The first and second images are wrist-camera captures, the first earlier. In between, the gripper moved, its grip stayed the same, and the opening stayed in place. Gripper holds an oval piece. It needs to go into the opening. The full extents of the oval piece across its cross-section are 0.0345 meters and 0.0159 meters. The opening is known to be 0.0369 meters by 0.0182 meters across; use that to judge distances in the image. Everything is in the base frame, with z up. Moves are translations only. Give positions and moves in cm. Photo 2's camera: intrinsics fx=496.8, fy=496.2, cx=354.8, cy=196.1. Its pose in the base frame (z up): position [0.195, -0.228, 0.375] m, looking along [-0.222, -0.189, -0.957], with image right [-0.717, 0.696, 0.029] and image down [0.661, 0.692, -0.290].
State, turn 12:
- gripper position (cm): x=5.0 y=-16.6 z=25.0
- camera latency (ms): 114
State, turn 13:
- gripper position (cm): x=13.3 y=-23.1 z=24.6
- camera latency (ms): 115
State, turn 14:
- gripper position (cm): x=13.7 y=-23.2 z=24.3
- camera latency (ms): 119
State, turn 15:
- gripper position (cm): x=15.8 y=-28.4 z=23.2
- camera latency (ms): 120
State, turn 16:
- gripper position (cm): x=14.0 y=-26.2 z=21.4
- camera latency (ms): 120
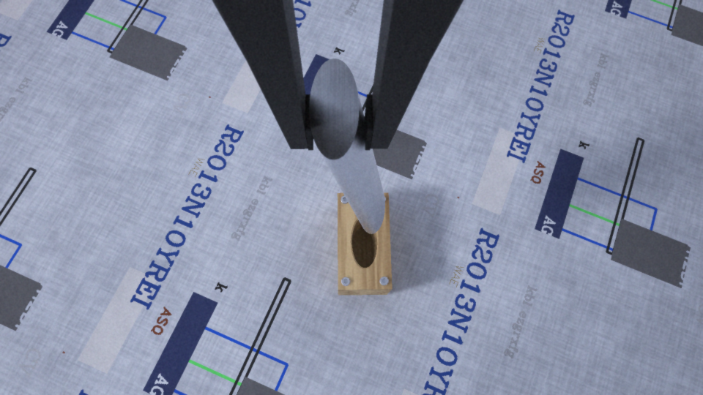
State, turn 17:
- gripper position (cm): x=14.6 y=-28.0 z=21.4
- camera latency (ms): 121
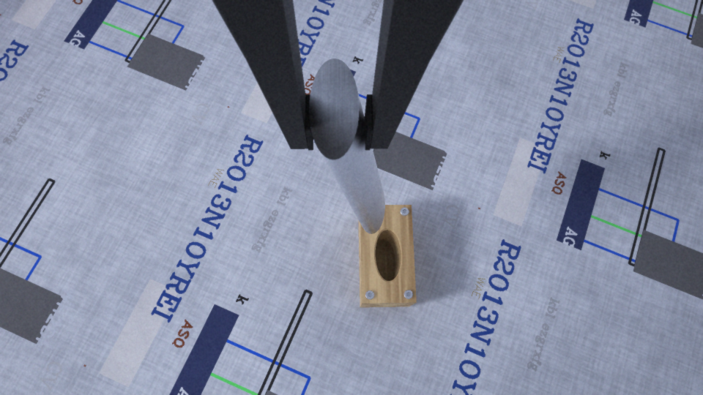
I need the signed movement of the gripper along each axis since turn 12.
x=9.6 y=-11.4 z=-3.6
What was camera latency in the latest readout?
121 ms
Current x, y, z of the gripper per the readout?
x=14.6 y=-28.0 z=21.4
